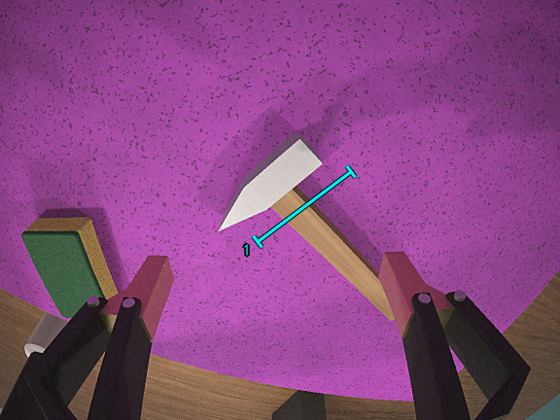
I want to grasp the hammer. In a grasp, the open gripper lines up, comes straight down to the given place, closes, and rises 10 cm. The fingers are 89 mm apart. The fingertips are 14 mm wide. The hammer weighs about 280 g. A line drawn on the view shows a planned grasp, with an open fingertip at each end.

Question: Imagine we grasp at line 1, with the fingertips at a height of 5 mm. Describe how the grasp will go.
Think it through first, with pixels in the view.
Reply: Open fingertips: (257, 241) and (351, 171)
Way in: clear.
The fingers overlap it by 11 mm from their tips.
Width at the pads: 19 mm
Once gripped, the pads press on it head-on.
Weight: about 280 g
Center of mass: (282, 190), 22 mm horizontally from the middle of where it's gripped
The pads can hold that.
Answer: It's held firmly, and lifts cleanly.
